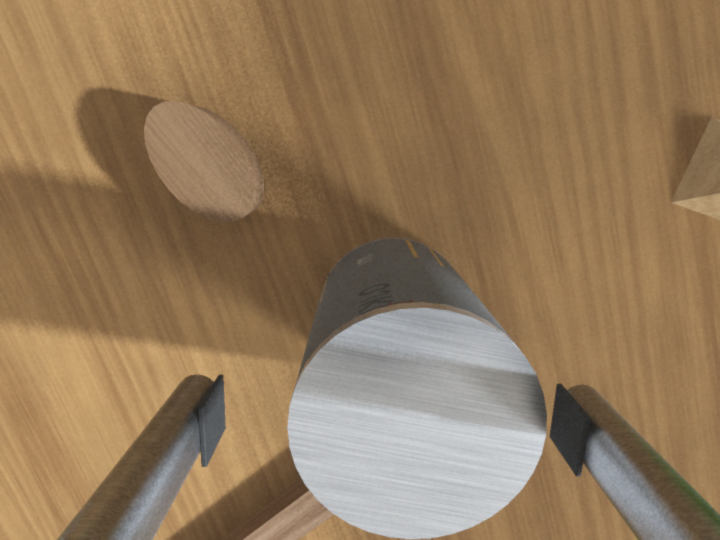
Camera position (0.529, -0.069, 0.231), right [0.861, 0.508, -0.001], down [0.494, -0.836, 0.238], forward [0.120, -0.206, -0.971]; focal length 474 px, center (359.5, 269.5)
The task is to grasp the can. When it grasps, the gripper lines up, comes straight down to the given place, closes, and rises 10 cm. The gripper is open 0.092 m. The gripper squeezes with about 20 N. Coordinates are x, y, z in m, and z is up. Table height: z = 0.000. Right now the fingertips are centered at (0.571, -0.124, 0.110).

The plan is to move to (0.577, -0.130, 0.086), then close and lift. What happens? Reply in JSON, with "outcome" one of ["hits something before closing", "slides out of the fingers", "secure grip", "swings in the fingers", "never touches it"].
{"outcome": "secure grip"}

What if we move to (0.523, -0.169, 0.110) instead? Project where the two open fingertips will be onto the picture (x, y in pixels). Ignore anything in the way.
(5, 446) and (326, 454)
